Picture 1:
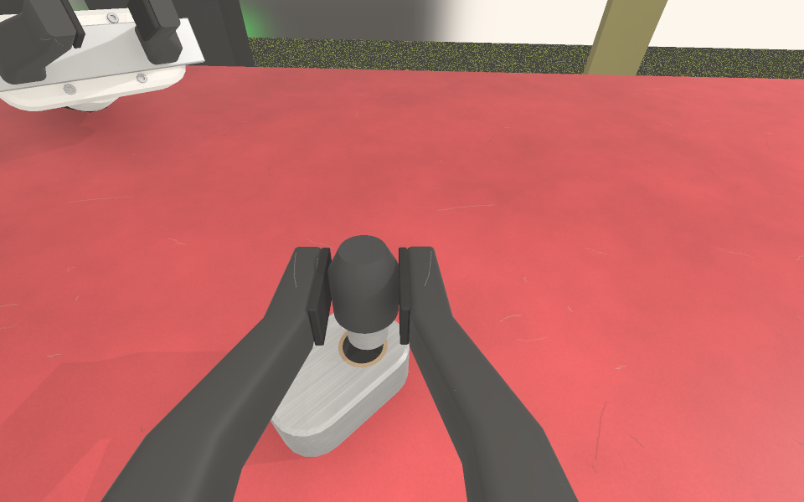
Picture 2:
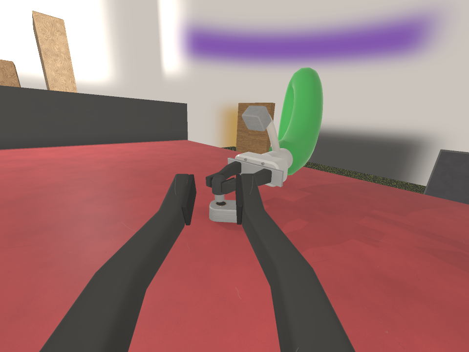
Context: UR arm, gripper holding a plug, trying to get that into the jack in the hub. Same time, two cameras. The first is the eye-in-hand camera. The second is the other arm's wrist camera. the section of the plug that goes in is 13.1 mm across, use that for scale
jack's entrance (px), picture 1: (363, 345)
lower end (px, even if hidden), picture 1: (368, 337)
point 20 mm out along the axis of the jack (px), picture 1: (359, 307)
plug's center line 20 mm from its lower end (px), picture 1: (365, 293)
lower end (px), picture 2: (219, 201)
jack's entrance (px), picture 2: (221, 203)
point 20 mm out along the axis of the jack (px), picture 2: (221, 189)
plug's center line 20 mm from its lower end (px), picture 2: (219, 187)
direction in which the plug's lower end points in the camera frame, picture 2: [0.00, 0.93, 0.36]
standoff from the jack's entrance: 3.2 mm
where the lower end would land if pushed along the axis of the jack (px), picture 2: (219, 203)
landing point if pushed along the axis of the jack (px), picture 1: (368, 342)
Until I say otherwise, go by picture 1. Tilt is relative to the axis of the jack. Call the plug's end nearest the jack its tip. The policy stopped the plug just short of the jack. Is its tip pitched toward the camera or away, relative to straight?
Its tip is pitched toward the camera.
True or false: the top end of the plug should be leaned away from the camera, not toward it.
False
